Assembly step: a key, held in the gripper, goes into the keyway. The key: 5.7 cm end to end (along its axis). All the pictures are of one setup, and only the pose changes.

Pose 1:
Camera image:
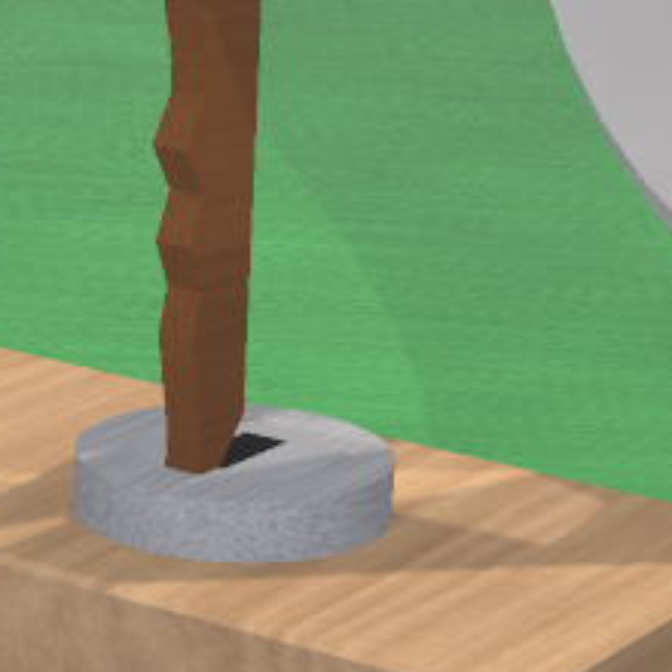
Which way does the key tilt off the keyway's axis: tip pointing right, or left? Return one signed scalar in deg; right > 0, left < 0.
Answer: 0
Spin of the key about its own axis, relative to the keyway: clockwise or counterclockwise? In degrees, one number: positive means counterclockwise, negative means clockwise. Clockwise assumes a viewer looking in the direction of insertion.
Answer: -2
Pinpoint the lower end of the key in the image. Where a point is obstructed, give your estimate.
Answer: [192, 467]
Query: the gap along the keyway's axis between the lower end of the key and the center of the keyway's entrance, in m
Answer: 0.000 m

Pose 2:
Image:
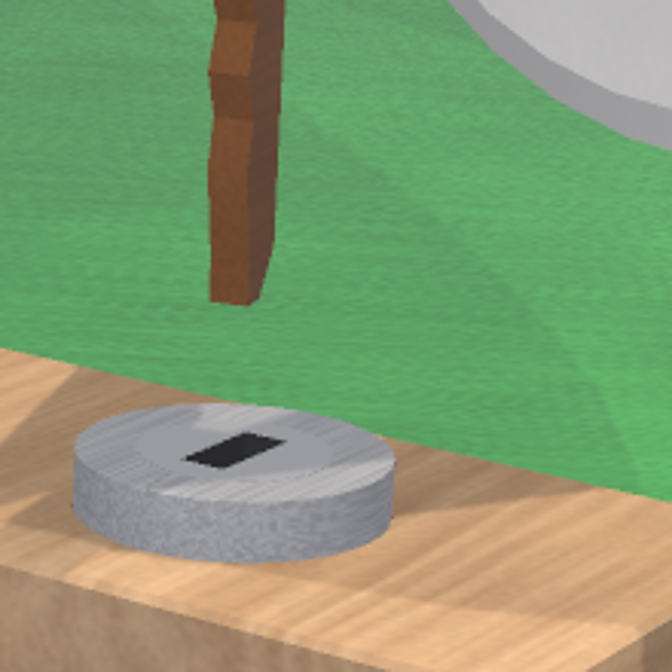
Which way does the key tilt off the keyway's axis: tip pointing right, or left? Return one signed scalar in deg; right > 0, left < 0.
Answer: 0
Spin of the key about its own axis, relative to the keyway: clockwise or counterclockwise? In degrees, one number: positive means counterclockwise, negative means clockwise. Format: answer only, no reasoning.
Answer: 13
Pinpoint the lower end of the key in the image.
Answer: [234, 300]
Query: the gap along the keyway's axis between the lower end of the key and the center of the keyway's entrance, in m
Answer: 0.010 m

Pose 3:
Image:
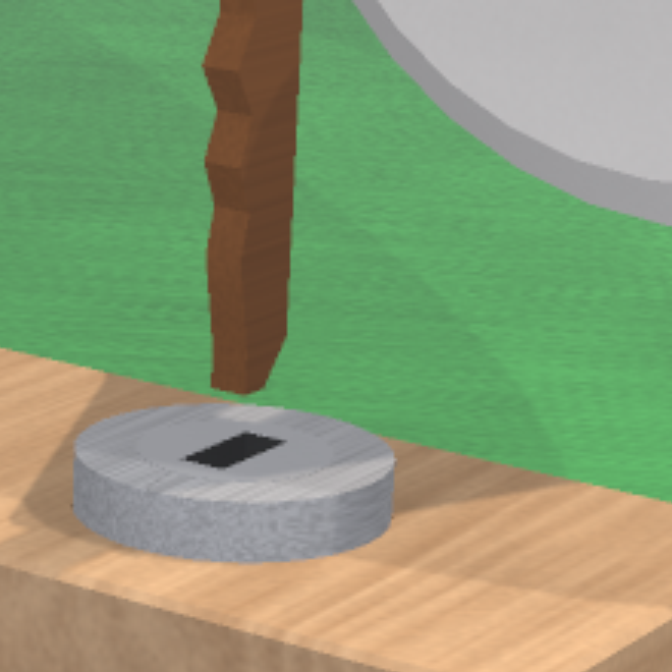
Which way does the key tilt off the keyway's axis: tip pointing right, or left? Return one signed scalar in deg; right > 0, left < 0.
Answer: 0
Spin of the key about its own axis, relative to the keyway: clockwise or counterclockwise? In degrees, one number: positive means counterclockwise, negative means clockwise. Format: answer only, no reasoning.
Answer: 0
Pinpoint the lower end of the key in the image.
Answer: [237, 388]
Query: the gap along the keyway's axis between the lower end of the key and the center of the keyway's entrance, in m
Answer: 0.004 m

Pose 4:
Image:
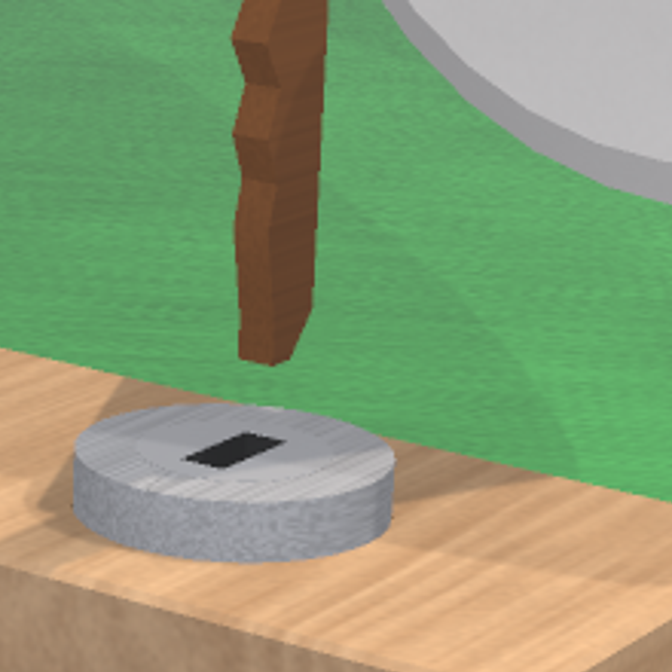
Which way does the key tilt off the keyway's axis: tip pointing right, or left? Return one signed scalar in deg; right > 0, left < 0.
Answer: 0
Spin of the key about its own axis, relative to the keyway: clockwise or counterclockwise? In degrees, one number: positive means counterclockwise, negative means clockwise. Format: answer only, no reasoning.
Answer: 0
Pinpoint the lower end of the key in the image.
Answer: [264, 359]
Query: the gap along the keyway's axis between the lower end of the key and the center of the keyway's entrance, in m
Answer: 0.006 m

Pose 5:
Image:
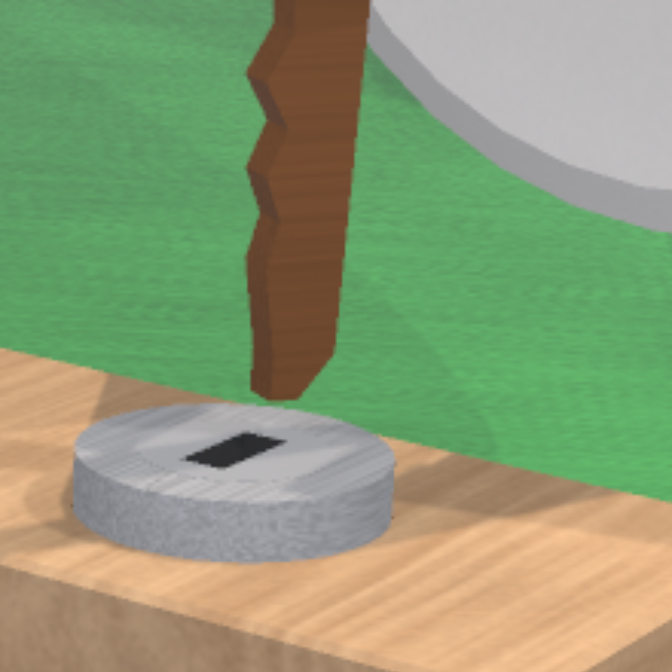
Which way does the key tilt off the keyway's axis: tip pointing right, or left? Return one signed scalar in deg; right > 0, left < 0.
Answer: -3
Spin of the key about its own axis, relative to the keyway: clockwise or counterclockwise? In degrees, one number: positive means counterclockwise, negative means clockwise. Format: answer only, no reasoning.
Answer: -26
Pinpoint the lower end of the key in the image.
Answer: [273, 394]
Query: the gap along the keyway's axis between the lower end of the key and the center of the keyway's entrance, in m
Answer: 0.003 m

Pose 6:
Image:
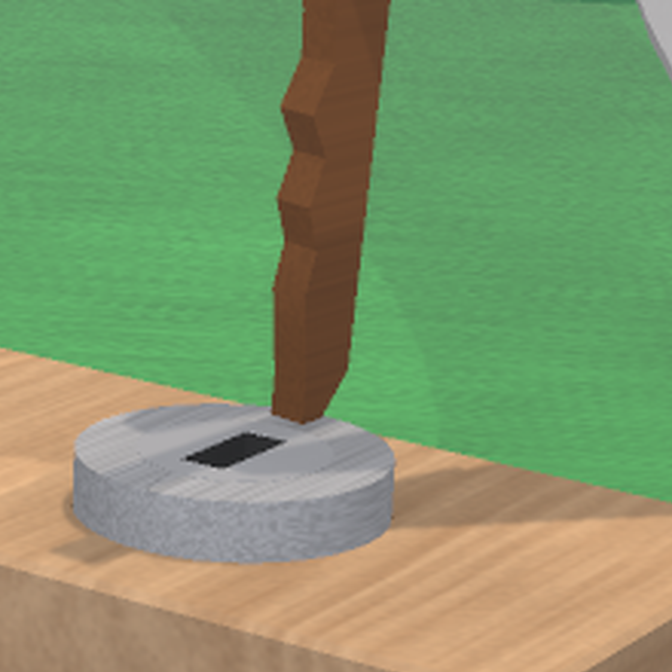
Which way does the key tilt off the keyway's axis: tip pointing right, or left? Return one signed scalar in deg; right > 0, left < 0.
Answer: -3
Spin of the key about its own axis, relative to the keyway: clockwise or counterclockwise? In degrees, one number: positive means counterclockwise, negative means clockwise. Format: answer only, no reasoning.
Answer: -5
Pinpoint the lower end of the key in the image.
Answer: [295, 416]
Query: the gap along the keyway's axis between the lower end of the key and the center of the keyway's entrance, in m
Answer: 0.001 m

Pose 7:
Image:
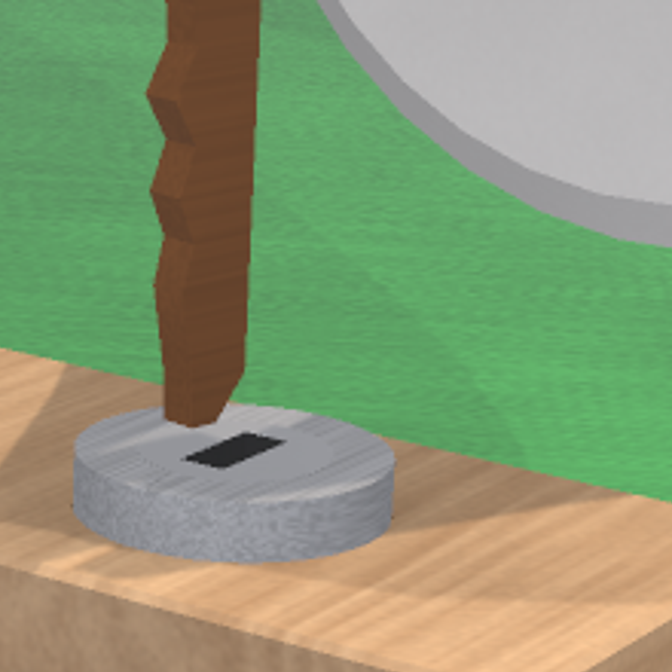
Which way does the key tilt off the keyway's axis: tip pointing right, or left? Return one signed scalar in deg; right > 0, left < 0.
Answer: 0
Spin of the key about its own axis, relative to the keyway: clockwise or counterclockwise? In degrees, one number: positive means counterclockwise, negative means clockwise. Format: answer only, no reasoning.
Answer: -11
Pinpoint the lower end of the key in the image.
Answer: [189, 420]
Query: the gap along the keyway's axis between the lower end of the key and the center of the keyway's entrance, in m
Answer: 0.003 m

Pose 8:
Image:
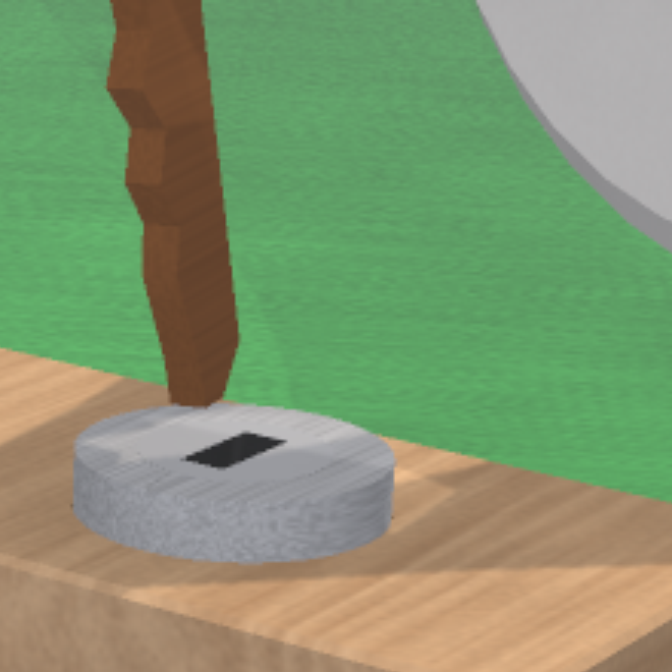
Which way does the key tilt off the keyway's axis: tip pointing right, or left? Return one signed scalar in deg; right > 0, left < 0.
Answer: 9
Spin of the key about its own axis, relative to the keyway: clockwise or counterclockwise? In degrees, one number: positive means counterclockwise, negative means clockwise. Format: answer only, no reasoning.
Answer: 0
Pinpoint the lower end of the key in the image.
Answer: [197, 400]
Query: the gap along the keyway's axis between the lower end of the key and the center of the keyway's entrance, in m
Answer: 0.005 m
